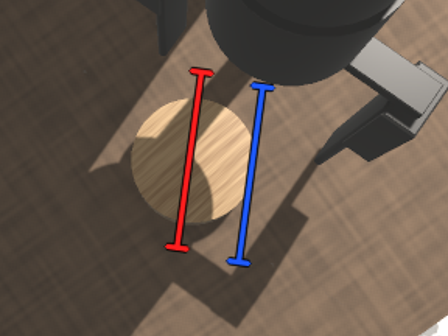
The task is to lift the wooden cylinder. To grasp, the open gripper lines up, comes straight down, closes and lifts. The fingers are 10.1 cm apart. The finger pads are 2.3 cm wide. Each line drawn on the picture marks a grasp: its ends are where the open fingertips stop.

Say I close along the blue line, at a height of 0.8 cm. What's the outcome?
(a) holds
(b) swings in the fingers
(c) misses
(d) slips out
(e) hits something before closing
d
